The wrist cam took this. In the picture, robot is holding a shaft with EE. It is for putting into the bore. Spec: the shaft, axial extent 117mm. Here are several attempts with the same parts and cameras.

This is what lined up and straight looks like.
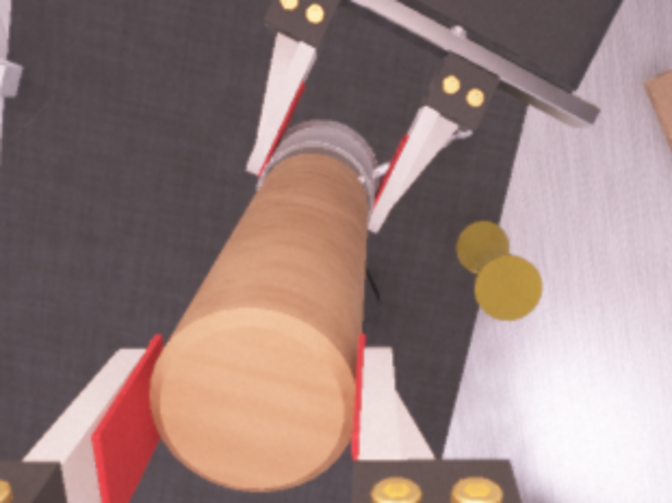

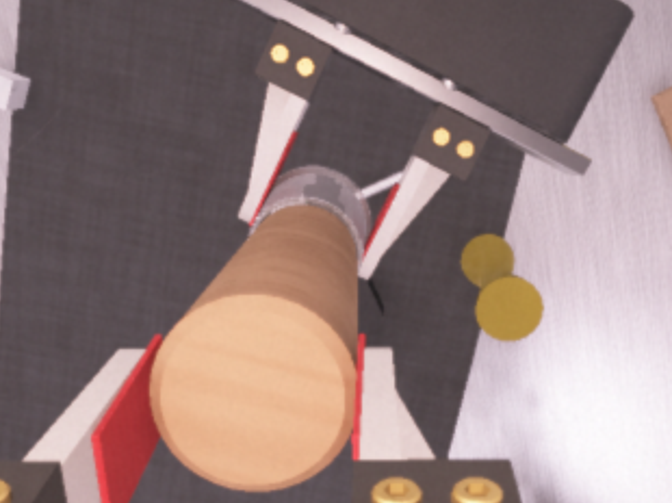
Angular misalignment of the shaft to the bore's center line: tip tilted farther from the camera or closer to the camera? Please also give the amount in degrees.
10° farther
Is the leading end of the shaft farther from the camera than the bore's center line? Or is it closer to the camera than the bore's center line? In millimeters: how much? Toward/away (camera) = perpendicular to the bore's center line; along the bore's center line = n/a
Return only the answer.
0 mm
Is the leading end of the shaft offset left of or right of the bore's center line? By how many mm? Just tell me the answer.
0 mm
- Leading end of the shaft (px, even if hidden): (303, 257)
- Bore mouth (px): (304, 253)

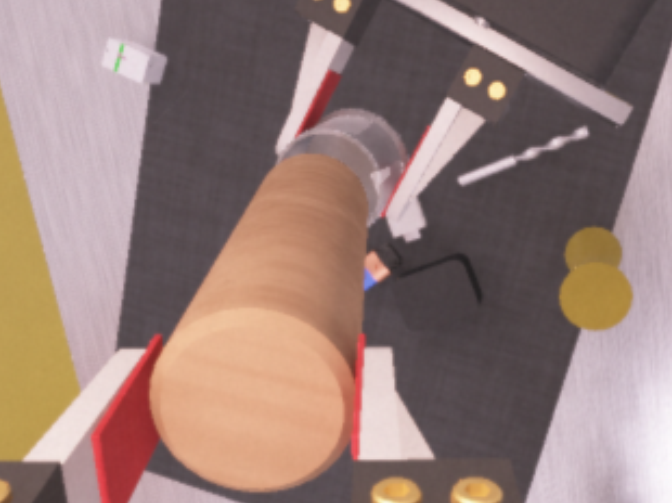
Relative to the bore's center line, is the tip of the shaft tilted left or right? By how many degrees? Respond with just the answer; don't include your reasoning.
14° left
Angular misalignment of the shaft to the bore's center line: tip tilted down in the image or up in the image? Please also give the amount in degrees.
0°
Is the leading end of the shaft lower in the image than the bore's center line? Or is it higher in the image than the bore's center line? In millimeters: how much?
3 mm lower
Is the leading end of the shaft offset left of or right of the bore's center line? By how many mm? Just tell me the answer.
0 mm
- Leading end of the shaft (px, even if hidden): (313, 206)
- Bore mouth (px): (326, 187)

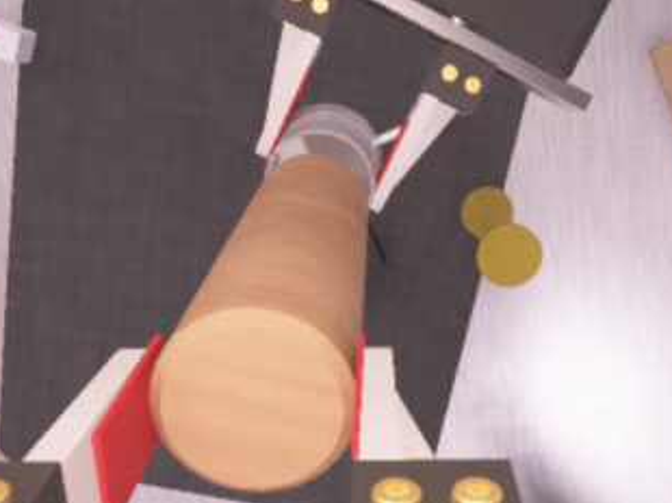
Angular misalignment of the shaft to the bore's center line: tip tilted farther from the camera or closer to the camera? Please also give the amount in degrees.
4° farther
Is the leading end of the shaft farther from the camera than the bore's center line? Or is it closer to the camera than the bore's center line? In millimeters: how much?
0 mm
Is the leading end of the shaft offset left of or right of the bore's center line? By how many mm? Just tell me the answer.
0 mm
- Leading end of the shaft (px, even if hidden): (313, 206)
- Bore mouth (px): (319, 184)

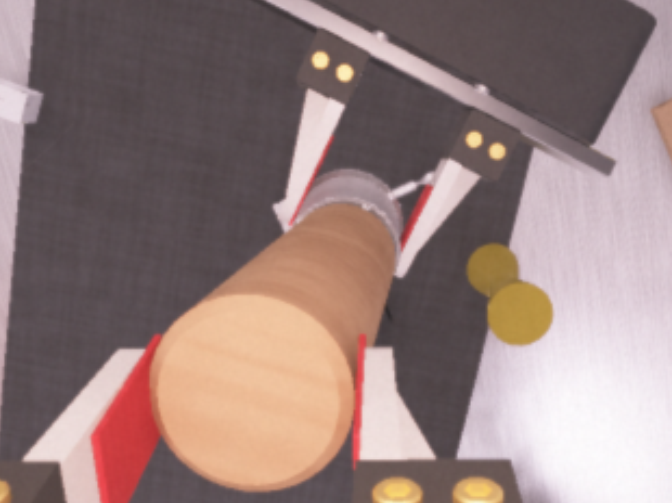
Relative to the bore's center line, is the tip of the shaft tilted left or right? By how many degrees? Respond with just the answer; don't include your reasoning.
5° right
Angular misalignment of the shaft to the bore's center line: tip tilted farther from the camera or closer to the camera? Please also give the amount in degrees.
7° farther
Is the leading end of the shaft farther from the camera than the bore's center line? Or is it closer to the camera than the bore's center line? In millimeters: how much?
2 mm closer
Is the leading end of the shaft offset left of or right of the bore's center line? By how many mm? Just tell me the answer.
0 mm
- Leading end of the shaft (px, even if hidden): (342, 257)
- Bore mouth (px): (344, 251)

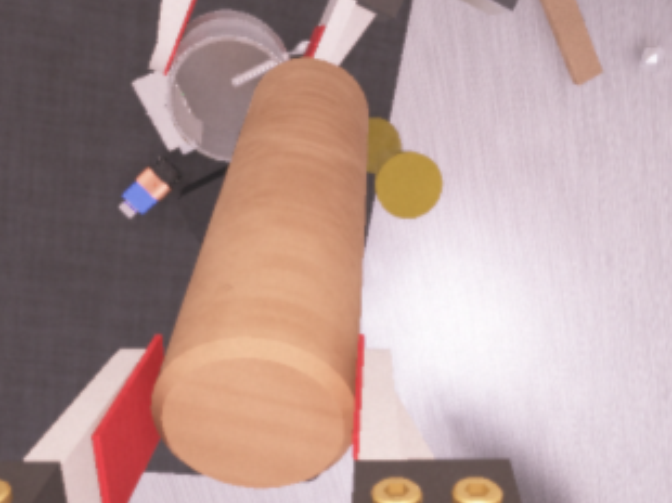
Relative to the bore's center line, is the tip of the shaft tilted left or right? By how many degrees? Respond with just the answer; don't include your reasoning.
10° right
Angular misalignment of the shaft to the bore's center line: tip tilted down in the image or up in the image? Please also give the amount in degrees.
8° up
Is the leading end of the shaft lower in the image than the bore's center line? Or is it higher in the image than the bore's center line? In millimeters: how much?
2 mm lower
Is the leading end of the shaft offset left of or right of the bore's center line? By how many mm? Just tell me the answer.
20 mm right
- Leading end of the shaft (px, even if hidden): (310, 112)
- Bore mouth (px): (231, 101)

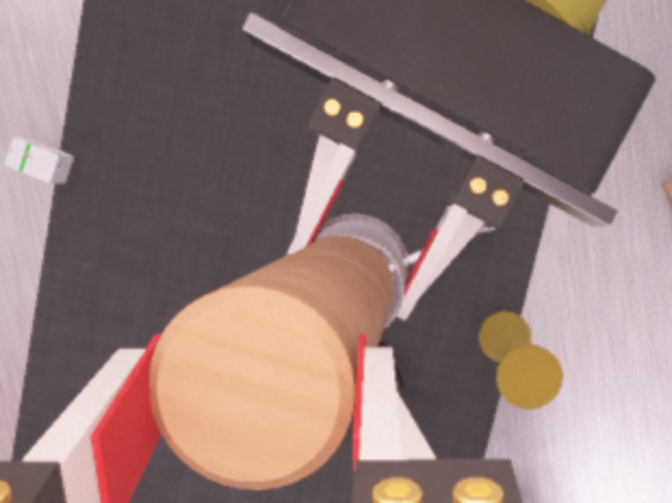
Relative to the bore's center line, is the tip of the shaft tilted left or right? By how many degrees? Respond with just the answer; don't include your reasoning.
2° right
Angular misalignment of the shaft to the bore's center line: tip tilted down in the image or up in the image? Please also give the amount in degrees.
7° down
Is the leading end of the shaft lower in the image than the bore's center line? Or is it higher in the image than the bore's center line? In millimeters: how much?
4 mm higher
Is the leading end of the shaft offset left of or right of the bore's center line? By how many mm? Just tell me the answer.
1 mm left
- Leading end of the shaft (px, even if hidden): (341, 289)
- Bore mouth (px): (349, 289)

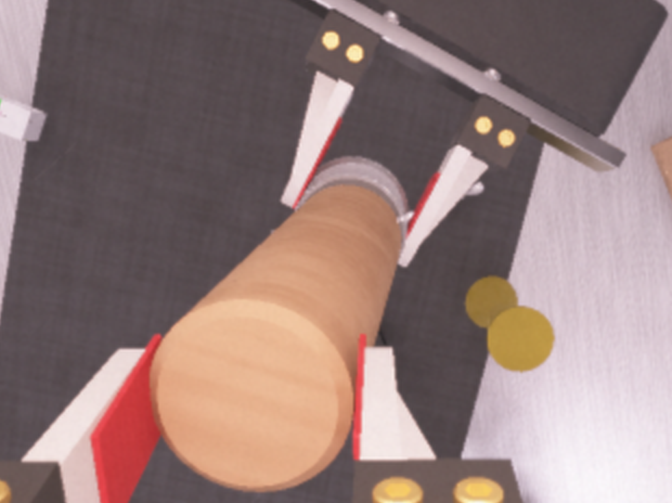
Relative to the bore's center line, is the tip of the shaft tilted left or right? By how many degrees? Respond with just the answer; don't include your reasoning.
5° right
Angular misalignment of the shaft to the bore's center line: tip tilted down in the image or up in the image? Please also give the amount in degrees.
0°
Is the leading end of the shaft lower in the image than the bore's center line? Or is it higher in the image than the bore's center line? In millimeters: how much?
0 mm
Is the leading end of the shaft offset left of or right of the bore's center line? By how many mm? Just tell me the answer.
0 mm
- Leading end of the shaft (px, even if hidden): (347, 238)
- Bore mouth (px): (349, 232)
